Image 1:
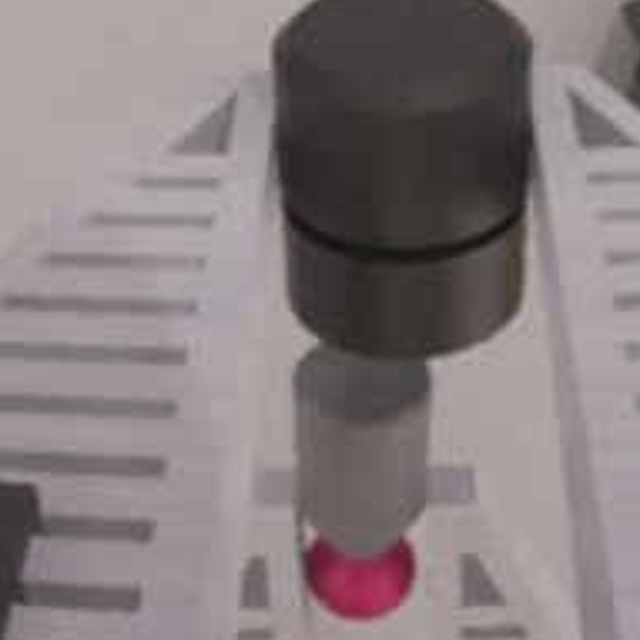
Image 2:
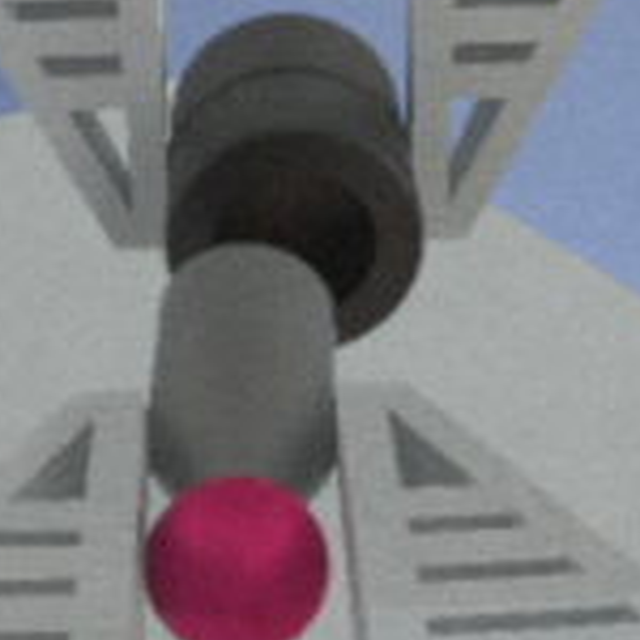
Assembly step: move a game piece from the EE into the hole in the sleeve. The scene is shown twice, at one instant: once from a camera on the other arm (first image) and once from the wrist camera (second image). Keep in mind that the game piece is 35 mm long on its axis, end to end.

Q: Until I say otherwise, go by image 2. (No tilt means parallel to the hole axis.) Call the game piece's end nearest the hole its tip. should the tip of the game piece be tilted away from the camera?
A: yes
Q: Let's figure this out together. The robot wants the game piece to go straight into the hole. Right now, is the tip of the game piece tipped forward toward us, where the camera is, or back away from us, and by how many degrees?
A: Forward toward us, 2.9 degrees.
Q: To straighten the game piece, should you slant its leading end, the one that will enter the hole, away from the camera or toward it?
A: away
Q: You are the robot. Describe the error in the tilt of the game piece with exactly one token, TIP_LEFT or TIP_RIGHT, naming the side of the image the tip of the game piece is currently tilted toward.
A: TIP_RIGHT
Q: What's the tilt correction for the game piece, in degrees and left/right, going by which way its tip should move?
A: 1.9° left
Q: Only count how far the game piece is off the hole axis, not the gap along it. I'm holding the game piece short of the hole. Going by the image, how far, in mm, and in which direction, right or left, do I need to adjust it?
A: 4.0 mm, right
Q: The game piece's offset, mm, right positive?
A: -4.0 mm
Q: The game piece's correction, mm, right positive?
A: 4.0 mm
